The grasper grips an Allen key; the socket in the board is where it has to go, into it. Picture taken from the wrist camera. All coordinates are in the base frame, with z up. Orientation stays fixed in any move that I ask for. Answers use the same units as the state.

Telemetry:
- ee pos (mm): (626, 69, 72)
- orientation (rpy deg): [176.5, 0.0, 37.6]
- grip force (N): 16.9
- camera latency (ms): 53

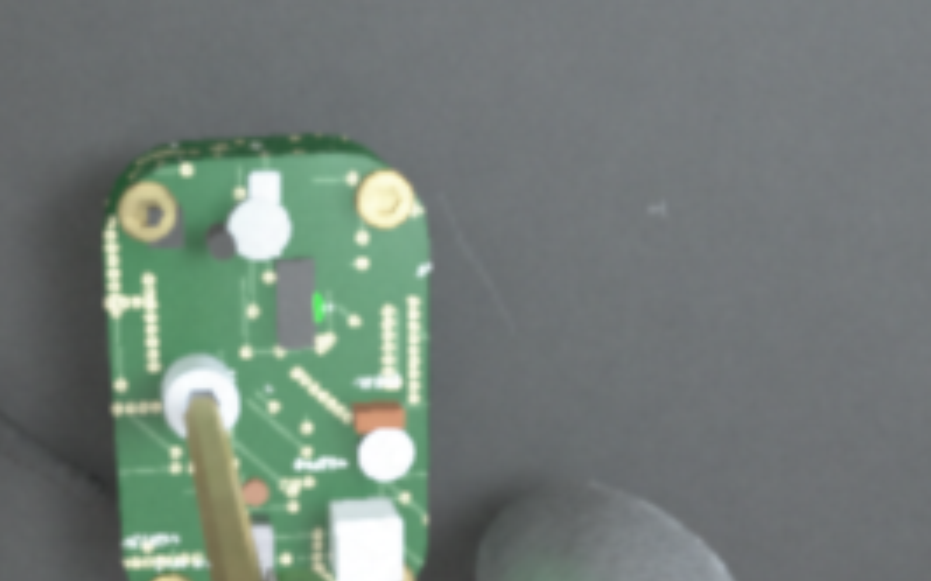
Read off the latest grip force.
16.9 N

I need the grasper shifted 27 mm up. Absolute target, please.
(626, 69, 99)
